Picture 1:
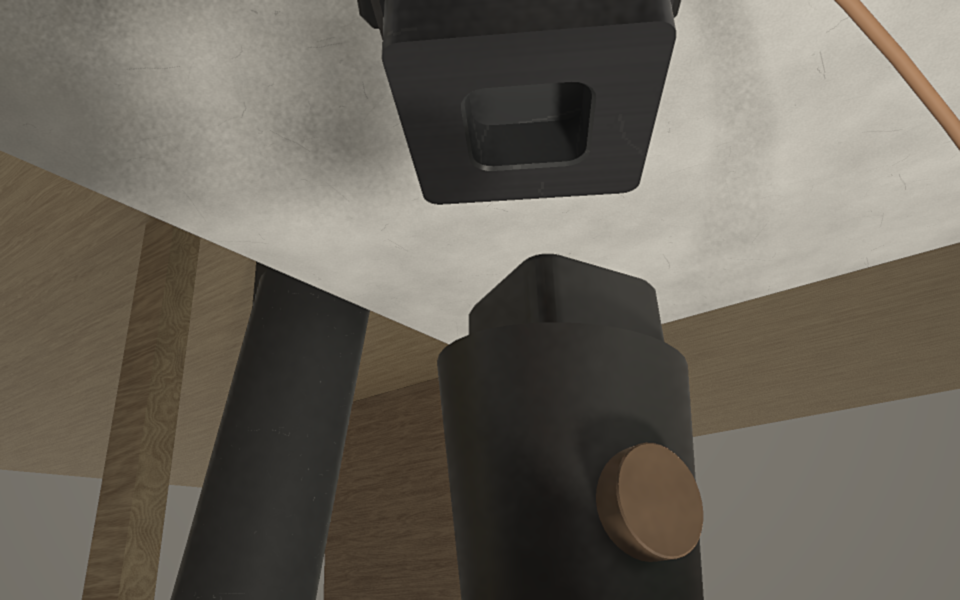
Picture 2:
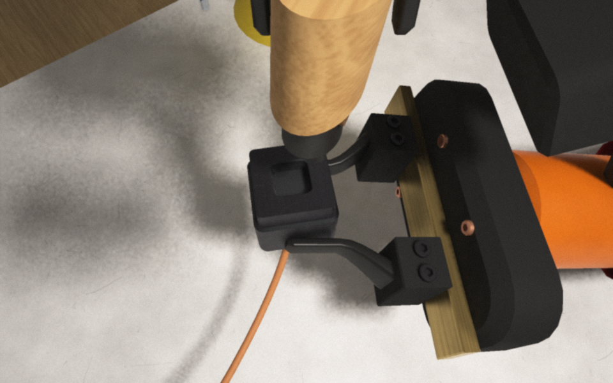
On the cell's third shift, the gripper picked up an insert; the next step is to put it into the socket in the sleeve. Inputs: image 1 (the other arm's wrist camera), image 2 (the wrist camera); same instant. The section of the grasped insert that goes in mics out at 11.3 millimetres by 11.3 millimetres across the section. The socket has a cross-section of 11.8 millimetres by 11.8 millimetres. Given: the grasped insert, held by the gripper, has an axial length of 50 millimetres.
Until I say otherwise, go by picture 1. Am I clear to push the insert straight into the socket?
Not yet. Tilt the insert's rear end 4 degrees farther from the camera, pivoting on its leading end. Twist it 33 degrees counterclockwise, as seen from its rear end. Shift the insert 1.6 mm left and 5.3 mm farther from the camera. Then guide it straight in.
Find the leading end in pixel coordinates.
(558, 299)
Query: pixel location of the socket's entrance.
(528, 130)
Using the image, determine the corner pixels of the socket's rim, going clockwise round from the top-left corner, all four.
(462, 92), (594, 82), (585, 162), (474, 170)
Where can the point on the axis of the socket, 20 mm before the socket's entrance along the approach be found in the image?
(540, 319)
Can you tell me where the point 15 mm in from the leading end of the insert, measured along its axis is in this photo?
(575, 501)
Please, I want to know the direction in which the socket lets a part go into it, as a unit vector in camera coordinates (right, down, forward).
[-0.02, -0.91, 0.41]
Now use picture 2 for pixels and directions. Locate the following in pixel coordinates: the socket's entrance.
(291, 177)
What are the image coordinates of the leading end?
(310, 141)
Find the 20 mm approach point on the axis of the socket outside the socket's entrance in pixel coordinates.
(289, 141)
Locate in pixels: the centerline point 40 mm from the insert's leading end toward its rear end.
(331, 13)
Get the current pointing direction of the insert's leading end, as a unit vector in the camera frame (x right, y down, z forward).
[-0.09, 0.46, 0.88]
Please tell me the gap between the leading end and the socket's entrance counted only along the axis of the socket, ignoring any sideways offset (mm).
20.6 mm
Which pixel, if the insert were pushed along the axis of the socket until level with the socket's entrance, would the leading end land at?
(309, 178)
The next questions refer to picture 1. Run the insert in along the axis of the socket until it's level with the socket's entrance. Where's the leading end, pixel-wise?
(543, 90)
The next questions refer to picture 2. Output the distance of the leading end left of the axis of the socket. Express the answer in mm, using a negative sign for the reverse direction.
-5.5
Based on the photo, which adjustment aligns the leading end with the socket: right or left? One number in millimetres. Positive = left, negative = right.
+5.5
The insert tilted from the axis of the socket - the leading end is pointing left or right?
left
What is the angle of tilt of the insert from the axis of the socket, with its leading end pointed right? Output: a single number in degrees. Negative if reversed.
-4
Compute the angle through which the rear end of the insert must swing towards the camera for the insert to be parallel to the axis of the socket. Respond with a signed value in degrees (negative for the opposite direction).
0
